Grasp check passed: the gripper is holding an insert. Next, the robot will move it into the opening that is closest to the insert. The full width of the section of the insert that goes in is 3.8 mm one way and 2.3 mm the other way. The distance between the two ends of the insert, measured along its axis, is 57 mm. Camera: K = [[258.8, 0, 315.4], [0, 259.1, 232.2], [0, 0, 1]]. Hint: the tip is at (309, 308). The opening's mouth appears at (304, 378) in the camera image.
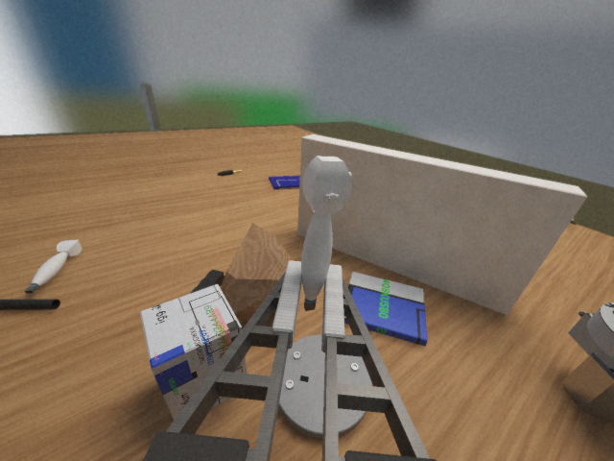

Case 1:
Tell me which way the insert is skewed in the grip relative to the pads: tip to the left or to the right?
left

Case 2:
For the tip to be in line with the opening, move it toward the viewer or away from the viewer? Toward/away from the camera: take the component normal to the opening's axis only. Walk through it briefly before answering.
Tip at (309, 308), opening at (304, 378)
Gap along the axis ≈ 56.0 mm
Pushed straight in, it lands at (302, 387)
Its miss has a component of 8.6 px toward the viewer
Scale that way ≈ 2.03 px/mm
Offset = 8.6 / 2.03 = 4.2 mm
Answer: away

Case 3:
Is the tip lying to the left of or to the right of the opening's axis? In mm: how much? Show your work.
Tip at (309, 308), opening at (304, 378)
Gap along the axis ≈ 56.0 mm
Pushed straight in, it lands at (302, 387)
Its miss has a component of 1.4 px to the left
Scale that way ≈ 1.99 px/mm
Offset = 1.4 / 1.99 = 0.7 mm
Answer: left, 0.7 mm

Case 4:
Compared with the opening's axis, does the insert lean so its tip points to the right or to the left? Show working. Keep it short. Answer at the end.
Tip at (309, 308)
50 mm back along its center line: (326, 182)
If it were straight, that would be at (320, 184)
The difference has a component of 6.0 px to the right
At about 3.51 px/mm, that's 6.0 / 3.51 = 1.7 mm
Its top leans asin(1.7 / 50) = 2° that way, so its tip points to the left
Answer: left

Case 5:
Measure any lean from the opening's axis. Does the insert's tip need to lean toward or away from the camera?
It needs to lean away from the camera.
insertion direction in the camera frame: [-0.08, 0.85, 0.52]
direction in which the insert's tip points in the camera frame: [-0.11, 0.87, 0.48]
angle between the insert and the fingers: 92°
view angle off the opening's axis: 29°
